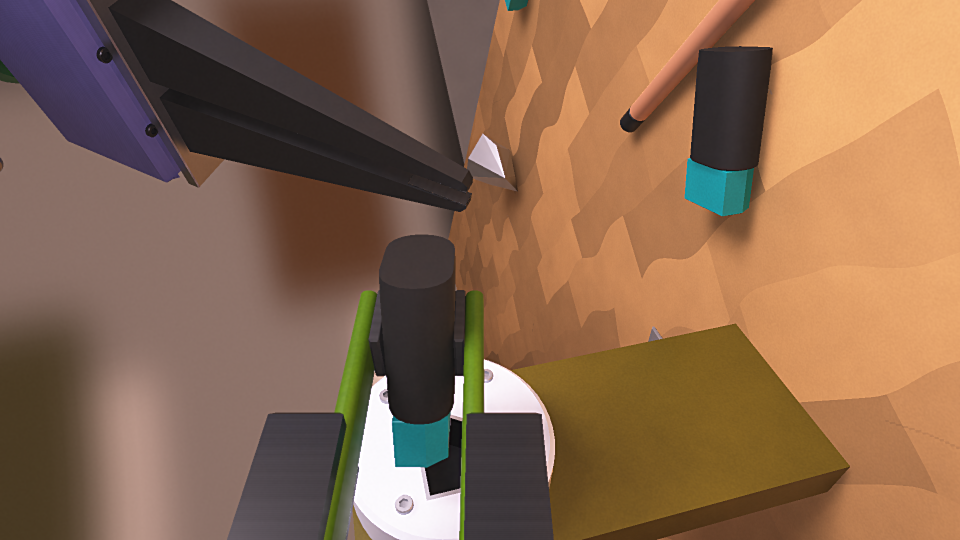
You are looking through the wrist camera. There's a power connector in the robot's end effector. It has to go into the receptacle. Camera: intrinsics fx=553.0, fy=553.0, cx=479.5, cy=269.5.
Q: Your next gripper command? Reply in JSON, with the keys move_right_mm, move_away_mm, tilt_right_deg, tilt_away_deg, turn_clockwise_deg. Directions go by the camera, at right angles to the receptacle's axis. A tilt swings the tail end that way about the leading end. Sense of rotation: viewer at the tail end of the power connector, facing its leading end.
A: {"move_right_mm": 5.4, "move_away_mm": 0.5, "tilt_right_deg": -3, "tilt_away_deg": -13, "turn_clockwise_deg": -14}

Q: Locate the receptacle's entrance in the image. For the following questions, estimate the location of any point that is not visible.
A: (446, 451)

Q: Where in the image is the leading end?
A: (425, 433)

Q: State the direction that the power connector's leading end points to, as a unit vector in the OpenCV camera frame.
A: [-0.02, 0.87, 0.49]

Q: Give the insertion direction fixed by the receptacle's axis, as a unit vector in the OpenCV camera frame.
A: [0.00, 0.74, 0.67]

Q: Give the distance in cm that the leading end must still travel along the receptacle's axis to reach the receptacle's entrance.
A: 1.2 cm

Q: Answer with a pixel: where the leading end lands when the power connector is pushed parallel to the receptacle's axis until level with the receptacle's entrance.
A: (427, 455)

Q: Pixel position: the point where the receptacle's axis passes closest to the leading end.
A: (444, 429)

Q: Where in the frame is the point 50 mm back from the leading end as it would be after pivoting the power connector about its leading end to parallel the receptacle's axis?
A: (409, 309)

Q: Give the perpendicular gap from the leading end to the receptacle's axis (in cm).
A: 0.5 cm
